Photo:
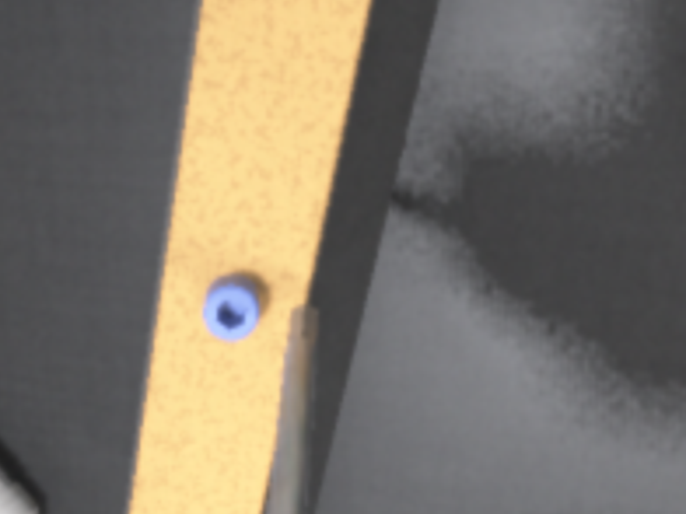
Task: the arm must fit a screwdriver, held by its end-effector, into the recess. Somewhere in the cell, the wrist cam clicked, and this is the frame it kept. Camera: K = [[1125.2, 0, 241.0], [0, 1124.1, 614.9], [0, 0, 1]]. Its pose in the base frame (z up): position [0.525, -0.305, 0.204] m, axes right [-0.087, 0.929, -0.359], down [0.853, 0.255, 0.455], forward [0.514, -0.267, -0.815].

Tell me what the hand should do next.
Tilt the screwdriver's rear end 4° right and 10° toward the camera, pivoting on its tip. Roll it 10° clockwise, as seen from its rear end. Shift the screwdriver 10.2 mm left. Then guide it straight in.
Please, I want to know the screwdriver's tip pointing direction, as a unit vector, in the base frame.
[-0.21, -0.29, -0.93]
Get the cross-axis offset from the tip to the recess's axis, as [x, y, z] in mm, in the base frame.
[1.2, -9.5, 3.5]
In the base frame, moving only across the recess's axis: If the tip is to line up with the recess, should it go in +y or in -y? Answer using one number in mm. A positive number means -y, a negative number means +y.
9.5
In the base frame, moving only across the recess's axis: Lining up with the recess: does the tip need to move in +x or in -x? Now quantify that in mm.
+x, 1.2 mm
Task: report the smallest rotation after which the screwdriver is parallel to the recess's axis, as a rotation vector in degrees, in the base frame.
[-3, -10, 4]
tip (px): (304, 315)
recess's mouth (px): (231, 314)
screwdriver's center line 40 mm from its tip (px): (289, 486)
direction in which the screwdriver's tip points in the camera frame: [0.08, -0.68, 0.73]
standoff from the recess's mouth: 1.4 mm
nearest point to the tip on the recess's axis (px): (230, 317)
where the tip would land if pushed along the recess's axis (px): (303, 312)
